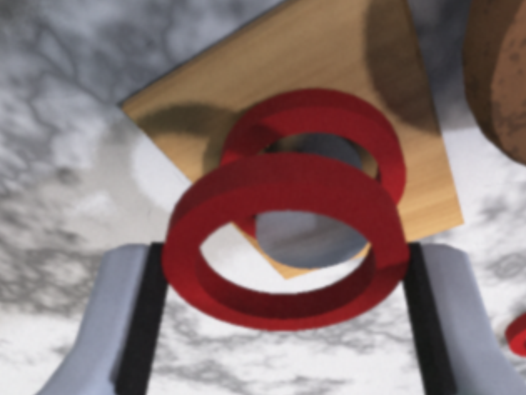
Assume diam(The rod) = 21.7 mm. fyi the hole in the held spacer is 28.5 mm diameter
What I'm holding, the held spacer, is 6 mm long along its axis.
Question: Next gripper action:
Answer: Move the held spacer 5.1 mm right and 5.2 mm away from the camera. Then push it straight on.
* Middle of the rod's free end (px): [313, 235]
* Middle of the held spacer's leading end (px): [285, 246]
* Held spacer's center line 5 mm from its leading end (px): [285, 269]
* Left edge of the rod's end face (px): [256, 237]
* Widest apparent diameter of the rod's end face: 116 px
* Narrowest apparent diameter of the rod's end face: 77 px
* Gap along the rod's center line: 6.6 mm
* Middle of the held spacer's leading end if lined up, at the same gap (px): [315, 263]
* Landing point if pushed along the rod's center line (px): [284, 217]
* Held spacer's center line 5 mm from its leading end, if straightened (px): [285, 270]
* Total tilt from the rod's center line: 1°
